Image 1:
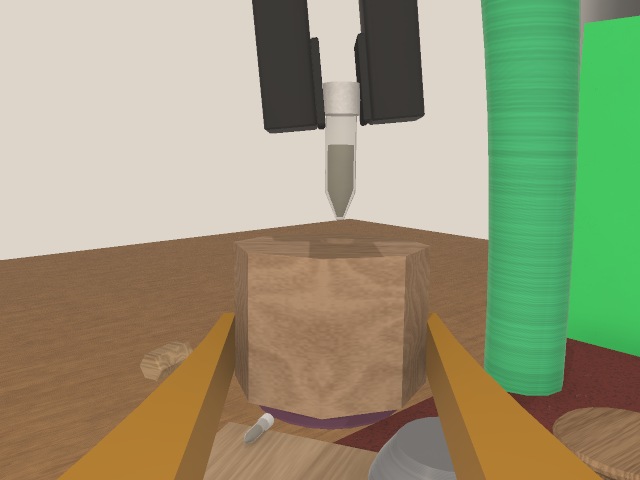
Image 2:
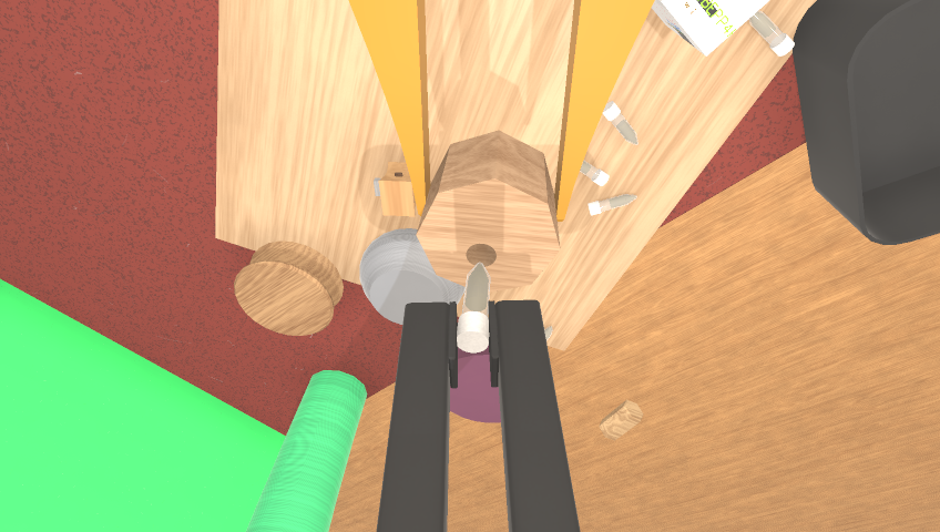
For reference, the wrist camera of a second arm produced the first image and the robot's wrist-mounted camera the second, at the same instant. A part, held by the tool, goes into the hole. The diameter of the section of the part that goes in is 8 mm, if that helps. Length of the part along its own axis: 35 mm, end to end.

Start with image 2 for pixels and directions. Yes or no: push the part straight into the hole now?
Yes. It's lined up and straight, so push it straight in.

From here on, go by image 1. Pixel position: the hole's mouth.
(339, 240)

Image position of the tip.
(339, 219)

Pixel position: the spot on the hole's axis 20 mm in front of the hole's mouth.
(340, 165)

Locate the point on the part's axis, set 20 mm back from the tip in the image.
(340, 143)

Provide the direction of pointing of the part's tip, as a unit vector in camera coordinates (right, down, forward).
[-0.01, 0.99, 0.13]

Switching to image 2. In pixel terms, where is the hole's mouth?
(481, 255)

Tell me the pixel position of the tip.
(480, 264)

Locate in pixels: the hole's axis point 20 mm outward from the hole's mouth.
(477, 294)

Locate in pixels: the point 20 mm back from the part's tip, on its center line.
(475, 305)

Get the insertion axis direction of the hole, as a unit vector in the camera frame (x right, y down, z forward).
[0.08, -0.65, 0.76]

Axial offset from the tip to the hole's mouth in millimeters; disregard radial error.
6 mm

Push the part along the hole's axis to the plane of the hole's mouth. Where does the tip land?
(481, 254)

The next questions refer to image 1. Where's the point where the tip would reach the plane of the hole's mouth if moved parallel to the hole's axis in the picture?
(339, 241)
